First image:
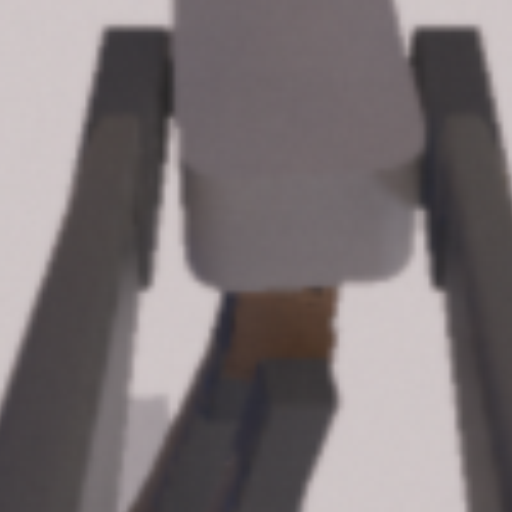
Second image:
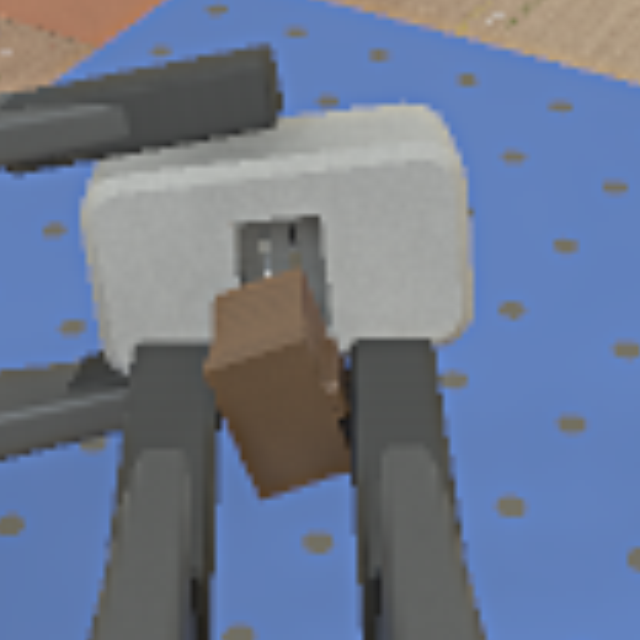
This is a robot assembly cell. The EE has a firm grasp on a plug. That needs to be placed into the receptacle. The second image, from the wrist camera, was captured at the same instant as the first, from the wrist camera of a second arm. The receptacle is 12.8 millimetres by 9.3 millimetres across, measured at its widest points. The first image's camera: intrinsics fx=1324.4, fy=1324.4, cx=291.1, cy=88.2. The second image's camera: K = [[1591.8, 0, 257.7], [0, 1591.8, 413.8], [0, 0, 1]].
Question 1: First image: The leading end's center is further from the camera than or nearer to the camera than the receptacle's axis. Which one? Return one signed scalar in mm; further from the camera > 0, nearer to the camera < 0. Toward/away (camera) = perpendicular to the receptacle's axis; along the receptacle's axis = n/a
-0.1
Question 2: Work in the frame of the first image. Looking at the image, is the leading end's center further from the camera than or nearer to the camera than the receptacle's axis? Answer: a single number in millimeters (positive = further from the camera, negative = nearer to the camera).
-0.1
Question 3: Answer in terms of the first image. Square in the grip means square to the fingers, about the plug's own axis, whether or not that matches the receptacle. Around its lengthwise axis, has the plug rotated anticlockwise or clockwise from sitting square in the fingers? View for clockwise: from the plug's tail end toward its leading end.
anticlockwise
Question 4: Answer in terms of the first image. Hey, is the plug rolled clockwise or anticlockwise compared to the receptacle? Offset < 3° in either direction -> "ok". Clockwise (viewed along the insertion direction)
anticlockwise
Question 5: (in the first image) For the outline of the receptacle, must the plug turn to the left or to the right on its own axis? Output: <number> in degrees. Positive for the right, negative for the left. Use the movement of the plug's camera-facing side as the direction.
14
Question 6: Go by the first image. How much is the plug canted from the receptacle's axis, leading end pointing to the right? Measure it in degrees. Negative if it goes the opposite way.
5
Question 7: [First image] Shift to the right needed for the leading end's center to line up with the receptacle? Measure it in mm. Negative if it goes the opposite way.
-2.0
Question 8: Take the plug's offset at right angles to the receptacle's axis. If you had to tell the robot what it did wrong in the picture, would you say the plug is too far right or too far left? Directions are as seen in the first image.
I'd say it's too far right.
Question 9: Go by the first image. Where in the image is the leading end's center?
[293, 274]
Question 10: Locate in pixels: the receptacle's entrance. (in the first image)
[277, 152]
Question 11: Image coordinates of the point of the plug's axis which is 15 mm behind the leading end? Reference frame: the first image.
[282, 351]
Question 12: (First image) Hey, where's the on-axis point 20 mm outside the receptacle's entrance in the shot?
[277, 269]
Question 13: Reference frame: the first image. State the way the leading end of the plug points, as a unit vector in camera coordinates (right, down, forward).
[0.09, -0.75, -0.65]
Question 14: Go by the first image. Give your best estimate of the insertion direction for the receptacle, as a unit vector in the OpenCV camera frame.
[0.01, -0.74, -0.67]
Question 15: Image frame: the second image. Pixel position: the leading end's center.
[280, 334]
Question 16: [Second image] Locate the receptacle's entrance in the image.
[282, 277]
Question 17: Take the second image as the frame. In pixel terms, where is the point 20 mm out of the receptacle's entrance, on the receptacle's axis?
[286, 349]
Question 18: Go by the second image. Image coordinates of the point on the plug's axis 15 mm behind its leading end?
[281, 414]
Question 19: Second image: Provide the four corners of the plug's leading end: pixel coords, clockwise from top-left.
[214, 294], [301, 264], [344, 372], [260, 400]
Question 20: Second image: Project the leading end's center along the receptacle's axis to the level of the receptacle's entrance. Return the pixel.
[277, 260]
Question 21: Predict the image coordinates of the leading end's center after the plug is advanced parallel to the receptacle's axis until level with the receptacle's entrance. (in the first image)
[295, 153]
